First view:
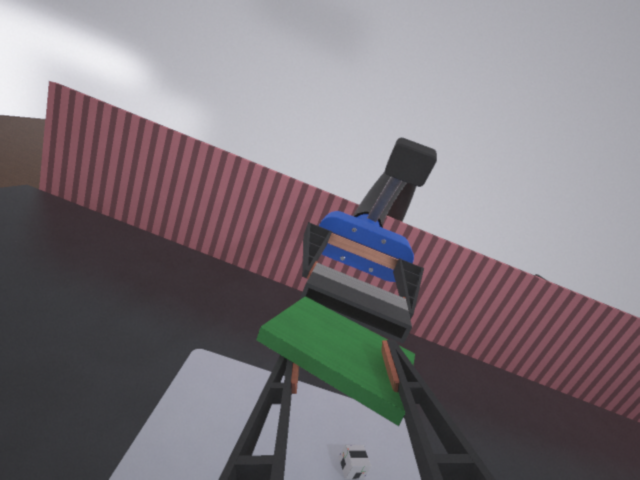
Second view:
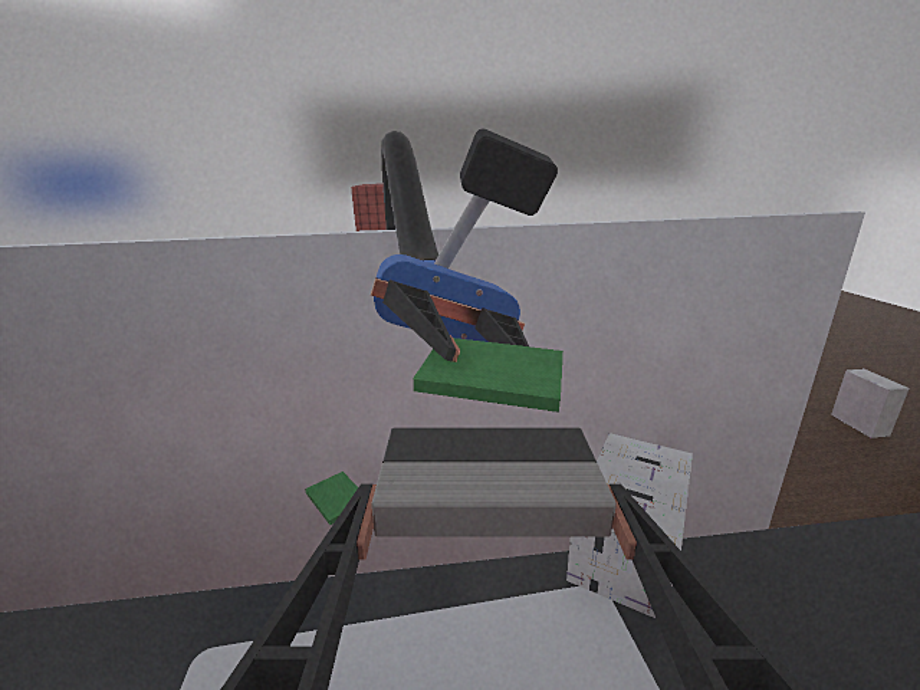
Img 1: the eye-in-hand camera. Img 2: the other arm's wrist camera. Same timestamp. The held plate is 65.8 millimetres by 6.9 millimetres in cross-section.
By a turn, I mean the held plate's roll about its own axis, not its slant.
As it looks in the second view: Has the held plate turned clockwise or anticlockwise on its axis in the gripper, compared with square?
Anticlockwise
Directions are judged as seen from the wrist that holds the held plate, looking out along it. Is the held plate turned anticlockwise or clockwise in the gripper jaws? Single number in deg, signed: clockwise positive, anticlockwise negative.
21
